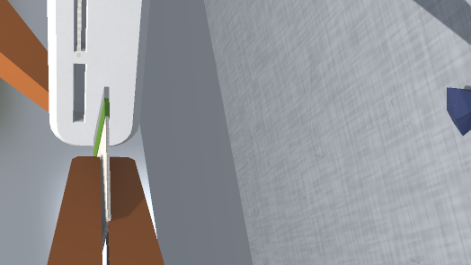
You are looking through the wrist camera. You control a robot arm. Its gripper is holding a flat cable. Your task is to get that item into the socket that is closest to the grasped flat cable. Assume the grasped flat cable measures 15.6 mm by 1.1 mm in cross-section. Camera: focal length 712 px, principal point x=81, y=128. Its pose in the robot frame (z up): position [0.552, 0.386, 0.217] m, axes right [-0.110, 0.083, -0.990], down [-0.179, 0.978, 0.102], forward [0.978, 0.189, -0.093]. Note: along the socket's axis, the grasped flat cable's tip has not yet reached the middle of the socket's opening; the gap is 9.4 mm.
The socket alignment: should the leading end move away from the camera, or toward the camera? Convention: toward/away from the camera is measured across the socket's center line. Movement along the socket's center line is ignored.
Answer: away
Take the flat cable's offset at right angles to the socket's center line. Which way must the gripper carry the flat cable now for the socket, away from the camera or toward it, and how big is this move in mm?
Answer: Away from the camera, 2 mm.
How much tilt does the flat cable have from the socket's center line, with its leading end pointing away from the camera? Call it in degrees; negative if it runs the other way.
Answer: -2
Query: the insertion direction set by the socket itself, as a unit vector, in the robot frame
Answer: [0.87, -0.47, -0.15]
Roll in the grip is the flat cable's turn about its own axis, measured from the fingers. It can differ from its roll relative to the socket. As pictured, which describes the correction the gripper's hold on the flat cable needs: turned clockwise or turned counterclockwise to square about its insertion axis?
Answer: It needs to be turned counterclockwise.
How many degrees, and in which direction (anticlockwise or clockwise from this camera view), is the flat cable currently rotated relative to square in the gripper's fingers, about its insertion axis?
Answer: 7°, clockwise
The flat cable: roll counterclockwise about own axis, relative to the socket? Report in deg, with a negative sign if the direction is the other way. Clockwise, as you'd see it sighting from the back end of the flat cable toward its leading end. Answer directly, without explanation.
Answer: -7
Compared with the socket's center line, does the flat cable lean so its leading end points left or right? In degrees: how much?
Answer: 0°
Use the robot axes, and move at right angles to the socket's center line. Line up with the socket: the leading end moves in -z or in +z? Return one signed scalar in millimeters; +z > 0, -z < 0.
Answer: 5
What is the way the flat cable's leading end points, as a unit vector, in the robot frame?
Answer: [0.85, -0.50, -0.15]
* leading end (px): x=101, y=113
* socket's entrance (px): x=79, y=94
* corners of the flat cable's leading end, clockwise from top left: x=104, y=86, x=109, y=87, x=98, y=139, x=93, y=138
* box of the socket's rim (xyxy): [74, 64, 85, 122]
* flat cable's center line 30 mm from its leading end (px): x=101, y=212
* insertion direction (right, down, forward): [0.01, -0.63, 0.78]
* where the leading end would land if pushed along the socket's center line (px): x=100, y=89
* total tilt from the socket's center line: 2°
